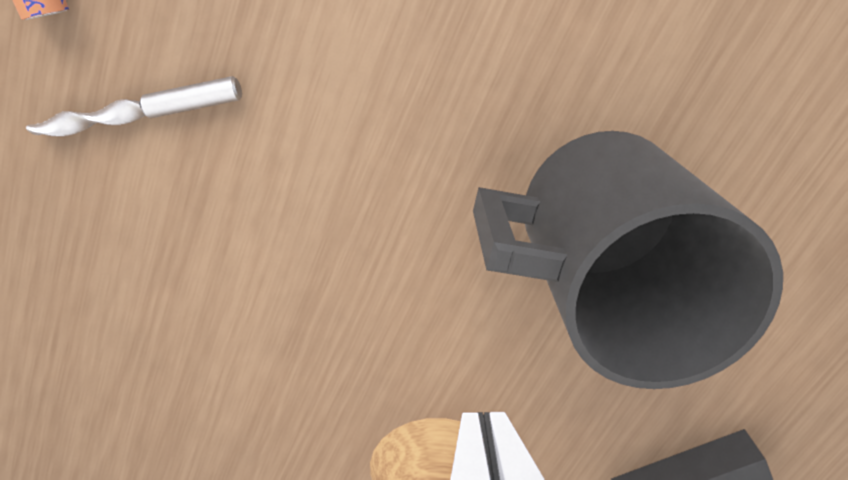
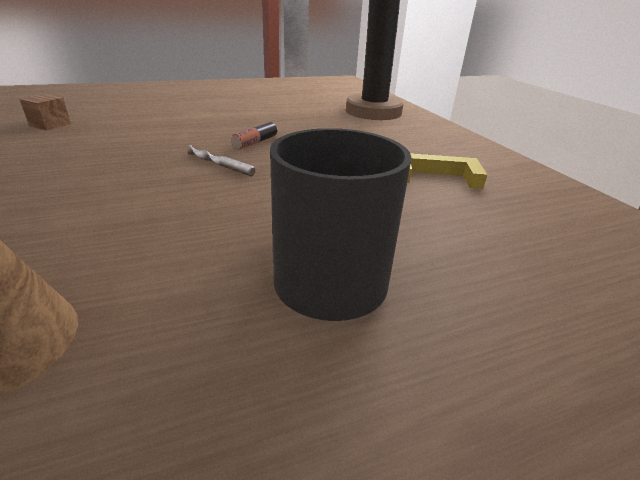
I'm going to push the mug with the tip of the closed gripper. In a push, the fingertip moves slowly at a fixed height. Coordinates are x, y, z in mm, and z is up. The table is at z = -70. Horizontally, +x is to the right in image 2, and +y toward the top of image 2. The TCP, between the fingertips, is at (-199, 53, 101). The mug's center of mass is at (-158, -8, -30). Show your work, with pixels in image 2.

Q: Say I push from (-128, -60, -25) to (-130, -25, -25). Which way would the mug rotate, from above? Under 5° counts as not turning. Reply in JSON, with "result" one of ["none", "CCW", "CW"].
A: Center of mass: (328, 226)
Path: (388, 271) to (377, 235)
Looking along the push, its line passes 28 mm right of the center of mass.
Pushing on the right turns it counterclockwise.
Answer: {"result": "CCW"}
